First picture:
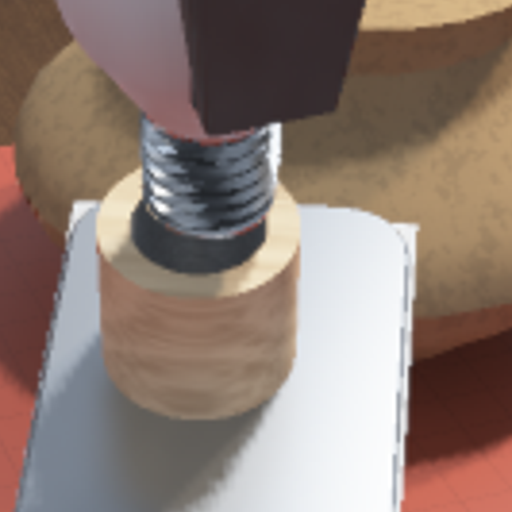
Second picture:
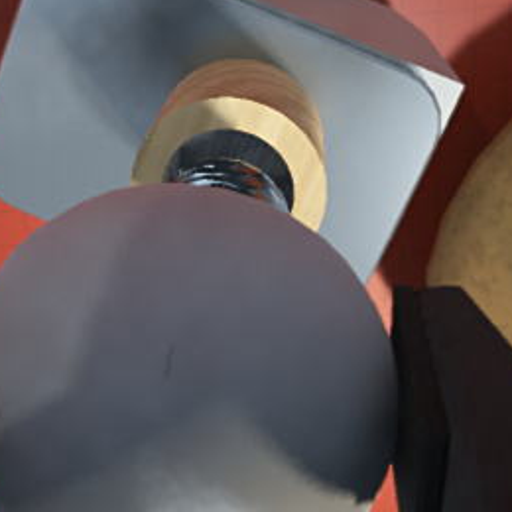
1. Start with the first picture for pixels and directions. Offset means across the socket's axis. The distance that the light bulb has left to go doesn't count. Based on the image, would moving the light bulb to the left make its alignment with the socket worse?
No
